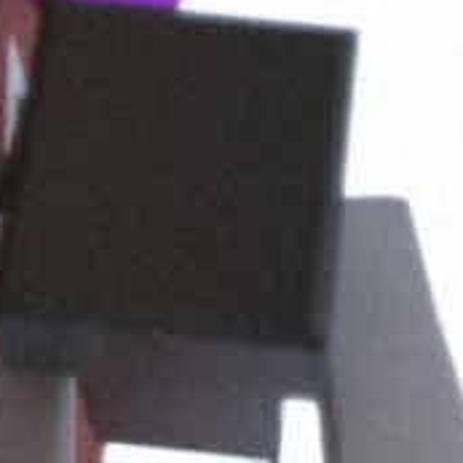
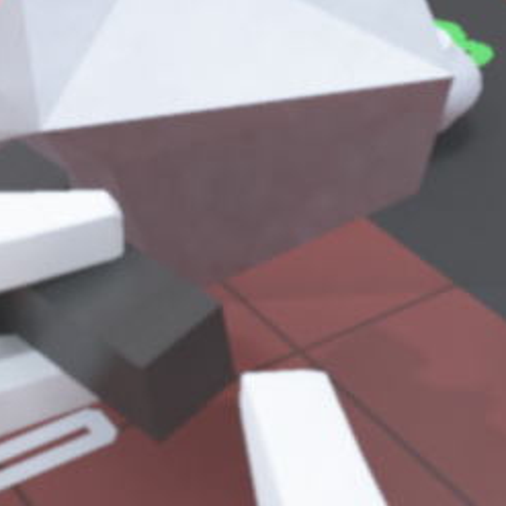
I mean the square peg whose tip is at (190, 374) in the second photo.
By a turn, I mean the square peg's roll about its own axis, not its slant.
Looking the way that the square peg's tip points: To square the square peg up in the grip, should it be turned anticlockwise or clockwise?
anticlockwise
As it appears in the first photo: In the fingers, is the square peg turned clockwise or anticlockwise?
clockwise
